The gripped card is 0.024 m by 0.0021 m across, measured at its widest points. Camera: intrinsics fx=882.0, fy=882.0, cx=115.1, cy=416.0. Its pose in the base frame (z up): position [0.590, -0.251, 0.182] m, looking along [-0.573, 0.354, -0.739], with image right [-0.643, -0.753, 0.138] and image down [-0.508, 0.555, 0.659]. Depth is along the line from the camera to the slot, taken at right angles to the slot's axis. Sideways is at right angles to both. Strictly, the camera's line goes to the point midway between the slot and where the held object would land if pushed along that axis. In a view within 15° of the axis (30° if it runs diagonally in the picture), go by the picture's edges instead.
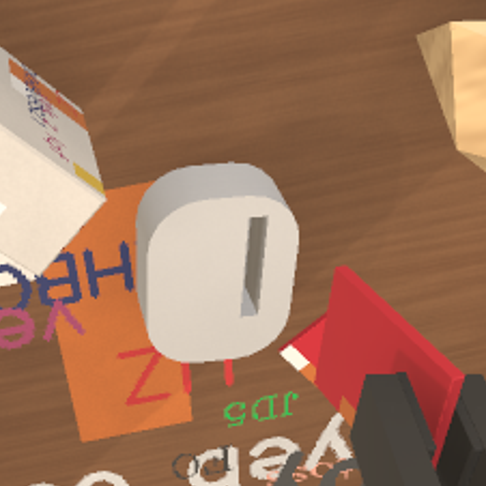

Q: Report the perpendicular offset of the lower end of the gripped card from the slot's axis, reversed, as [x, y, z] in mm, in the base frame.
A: [-14.9, 11.1, 0.0]
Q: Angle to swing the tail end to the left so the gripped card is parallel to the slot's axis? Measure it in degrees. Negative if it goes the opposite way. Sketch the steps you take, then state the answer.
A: Leading end at (328, 326)
30 mm back along its center line: (431, 434)
If it were straight, that would be at (393, 445)
The difference has a component of 39.2 px to the right
At about 7.04 px/mm, that's 39.2 / 7.04 = 5.6 mm
Its tail end leans asin(5.6 / 30) = 11° that way, so its leading end points to the left
=> 11
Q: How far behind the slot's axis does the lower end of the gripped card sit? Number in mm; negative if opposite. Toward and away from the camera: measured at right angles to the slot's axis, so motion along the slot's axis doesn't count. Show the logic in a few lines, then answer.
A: Leading end at (328, 326), slot at (253, 268)
Gap along the axis ≈ 48.2 mm
Pushed straight in, it lands at (257, 194)
Its miss has a component of 63.6 px toward the viewer
Scale that way ≈ 3.78 px/mm
Offset = 63.6 / 3.78 = 16.8 mm
=> -16.8
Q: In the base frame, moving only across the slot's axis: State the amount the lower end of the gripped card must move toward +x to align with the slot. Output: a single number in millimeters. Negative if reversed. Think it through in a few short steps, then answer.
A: Move to the right ≈ -7.8 mm, along [-0.20, -0.98, 0.00]
Move away from the viewer ≈ 16.8 mm, along [-0.98, 0.20, 0.00]
x: -7.8 × -0.2 + 16.8 × -0.98 = -14.9 mm
=> -14.9
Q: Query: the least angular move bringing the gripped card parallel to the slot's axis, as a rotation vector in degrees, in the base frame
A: [-10, 6, 0]
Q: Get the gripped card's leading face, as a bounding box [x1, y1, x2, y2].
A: [313, 264, 345, 382]
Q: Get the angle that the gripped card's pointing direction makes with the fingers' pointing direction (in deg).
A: 18
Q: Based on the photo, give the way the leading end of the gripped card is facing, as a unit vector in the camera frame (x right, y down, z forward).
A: [-0.33, -0.61, 0.72]
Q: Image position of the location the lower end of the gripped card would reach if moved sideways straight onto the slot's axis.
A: (319, 406)
